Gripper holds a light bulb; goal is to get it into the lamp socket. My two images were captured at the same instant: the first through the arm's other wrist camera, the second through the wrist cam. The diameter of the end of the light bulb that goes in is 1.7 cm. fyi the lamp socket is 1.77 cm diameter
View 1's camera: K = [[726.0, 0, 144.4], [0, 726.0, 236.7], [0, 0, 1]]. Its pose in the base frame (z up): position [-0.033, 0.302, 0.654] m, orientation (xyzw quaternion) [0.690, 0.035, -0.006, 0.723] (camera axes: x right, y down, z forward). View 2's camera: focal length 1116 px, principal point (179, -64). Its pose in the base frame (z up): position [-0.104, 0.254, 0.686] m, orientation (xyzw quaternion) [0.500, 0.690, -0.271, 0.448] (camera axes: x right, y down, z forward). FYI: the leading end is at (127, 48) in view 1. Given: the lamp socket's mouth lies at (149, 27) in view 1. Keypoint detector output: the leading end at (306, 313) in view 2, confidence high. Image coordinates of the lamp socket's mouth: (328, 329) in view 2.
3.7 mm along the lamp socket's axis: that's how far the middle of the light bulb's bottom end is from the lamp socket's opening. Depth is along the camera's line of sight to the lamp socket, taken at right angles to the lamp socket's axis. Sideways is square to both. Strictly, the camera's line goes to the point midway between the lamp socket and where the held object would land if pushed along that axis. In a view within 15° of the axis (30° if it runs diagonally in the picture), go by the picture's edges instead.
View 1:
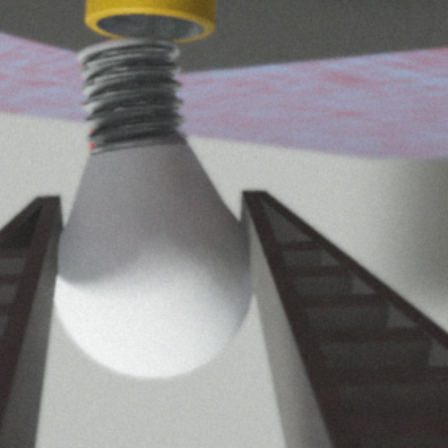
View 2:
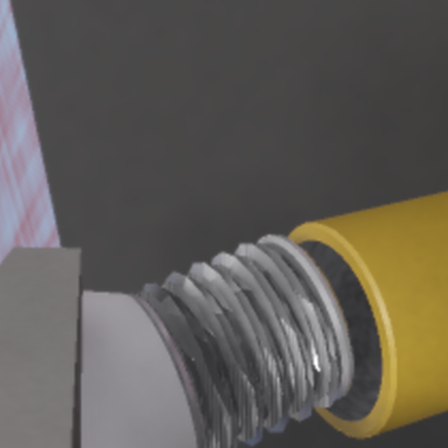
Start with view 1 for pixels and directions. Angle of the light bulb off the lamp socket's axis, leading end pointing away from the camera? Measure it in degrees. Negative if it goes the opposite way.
2
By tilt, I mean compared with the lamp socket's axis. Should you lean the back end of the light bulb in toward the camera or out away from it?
away
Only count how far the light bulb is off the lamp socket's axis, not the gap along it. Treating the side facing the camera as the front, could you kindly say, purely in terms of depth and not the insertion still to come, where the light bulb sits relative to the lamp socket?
In front of it
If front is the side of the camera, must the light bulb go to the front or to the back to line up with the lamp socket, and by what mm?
To the back, 1 mm.
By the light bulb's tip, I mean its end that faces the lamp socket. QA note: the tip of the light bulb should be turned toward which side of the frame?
Right
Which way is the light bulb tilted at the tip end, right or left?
Left
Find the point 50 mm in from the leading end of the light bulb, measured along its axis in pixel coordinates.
(162, 353)
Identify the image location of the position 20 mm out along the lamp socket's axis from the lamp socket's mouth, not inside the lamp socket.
(142, 151)
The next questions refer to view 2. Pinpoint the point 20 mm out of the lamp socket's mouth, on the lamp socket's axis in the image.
(150, 379)
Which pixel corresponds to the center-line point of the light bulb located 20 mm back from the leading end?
(122, 398)
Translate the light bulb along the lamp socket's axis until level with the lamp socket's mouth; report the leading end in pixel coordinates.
(337, 305)
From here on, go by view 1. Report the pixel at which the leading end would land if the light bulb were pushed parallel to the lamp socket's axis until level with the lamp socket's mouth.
(128, 25)
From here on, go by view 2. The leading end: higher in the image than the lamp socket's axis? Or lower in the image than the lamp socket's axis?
higher
